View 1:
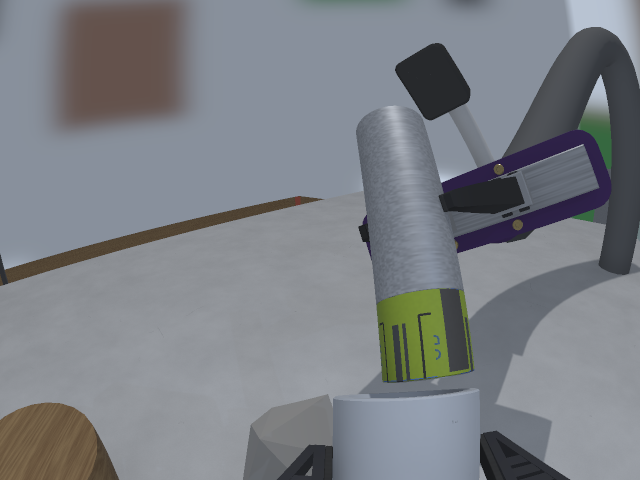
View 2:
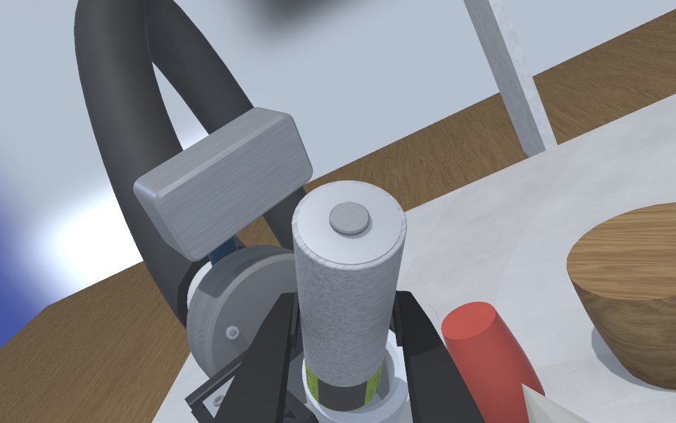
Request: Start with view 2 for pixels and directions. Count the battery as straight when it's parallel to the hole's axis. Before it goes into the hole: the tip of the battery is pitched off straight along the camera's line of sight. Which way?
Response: Toward the lens
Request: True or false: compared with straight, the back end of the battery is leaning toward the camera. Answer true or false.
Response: false
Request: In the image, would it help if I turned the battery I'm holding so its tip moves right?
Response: Yes
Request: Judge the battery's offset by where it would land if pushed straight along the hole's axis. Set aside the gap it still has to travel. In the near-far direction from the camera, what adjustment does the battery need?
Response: Move it farther from the camera.
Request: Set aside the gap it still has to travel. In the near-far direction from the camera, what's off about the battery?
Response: It's too near the camera.
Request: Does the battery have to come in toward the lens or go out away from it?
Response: out
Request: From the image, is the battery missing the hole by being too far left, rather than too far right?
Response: Yes
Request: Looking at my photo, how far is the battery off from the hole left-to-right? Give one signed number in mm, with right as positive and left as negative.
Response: -4.0 mm
